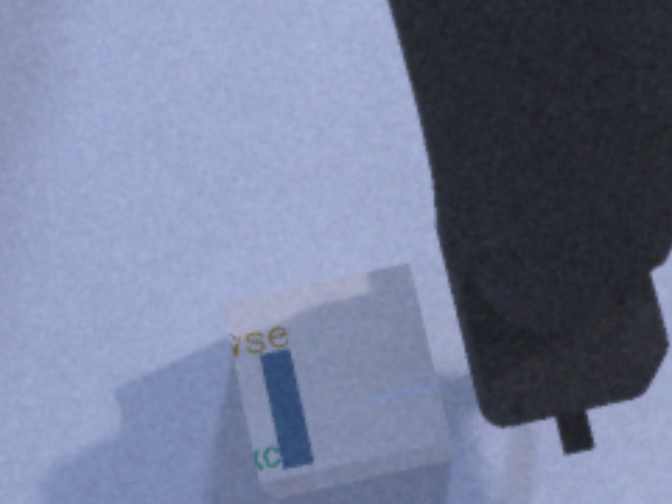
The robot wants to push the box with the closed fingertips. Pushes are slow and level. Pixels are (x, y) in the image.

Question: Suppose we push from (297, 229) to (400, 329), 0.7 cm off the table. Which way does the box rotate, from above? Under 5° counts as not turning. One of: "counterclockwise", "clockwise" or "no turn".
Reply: clockwise
